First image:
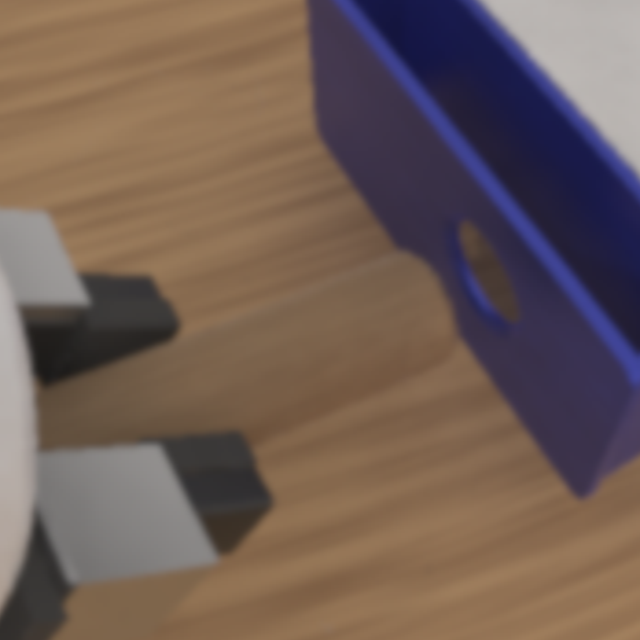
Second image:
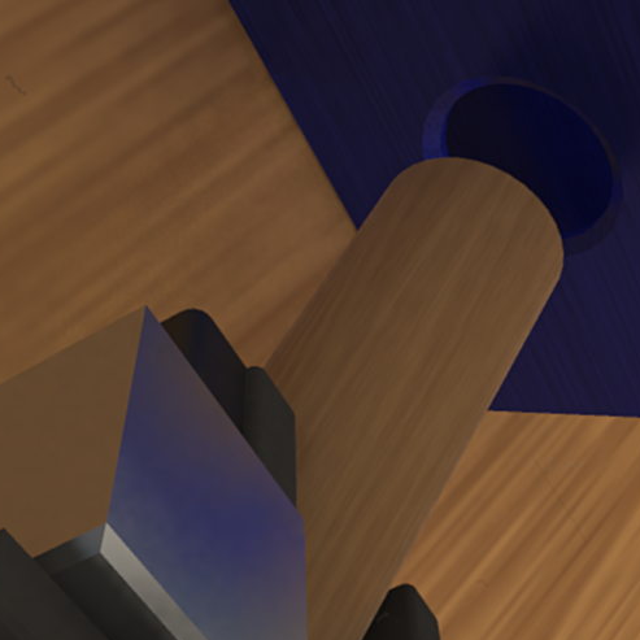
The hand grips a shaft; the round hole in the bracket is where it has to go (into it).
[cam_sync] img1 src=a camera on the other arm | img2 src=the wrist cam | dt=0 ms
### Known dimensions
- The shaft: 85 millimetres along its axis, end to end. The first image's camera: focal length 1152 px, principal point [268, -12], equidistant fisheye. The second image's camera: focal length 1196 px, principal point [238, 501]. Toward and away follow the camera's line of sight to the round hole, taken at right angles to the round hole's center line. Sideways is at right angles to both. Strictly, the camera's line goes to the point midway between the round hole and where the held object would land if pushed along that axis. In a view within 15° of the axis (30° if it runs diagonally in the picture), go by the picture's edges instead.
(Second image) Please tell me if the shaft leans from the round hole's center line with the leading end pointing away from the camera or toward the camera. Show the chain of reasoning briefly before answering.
If it were straight, the shaft would be seen about 49° from end-on
It's seen about 44° from end-on
Its back end leans 49 - 44 = 5° toward the camera, so its leading end points away from the camera
=> Away
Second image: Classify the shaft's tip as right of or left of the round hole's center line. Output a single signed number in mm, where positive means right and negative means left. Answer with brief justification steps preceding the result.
Leading end at [475, 230], round hole at [518, 172]
Gap along the axis ≈ 12.3 mm
Pushed straight in, it lands at [518, 171]
Its miss has a component of 0.3 px left
Scale that way ≈ 7.47 px/mm
Offset = 0.3 / 7.47 = 0.0 mm
=> 0.0
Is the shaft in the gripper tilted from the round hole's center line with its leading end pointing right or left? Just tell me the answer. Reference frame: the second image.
Left
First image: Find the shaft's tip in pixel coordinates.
[430, 303]
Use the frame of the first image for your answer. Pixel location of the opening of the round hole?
[480, 277]
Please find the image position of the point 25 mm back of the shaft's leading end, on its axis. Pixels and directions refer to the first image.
[321, 350]
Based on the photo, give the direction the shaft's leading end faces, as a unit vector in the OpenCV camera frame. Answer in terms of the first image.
[0.90, -0.27, 0.35]
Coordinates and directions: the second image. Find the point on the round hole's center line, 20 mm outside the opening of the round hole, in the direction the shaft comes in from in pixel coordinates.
[446, 269]
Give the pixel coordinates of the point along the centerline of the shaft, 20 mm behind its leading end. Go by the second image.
[411, 332]
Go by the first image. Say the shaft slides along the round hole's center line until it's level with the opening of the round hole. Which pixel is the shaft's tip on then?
[480, 277]
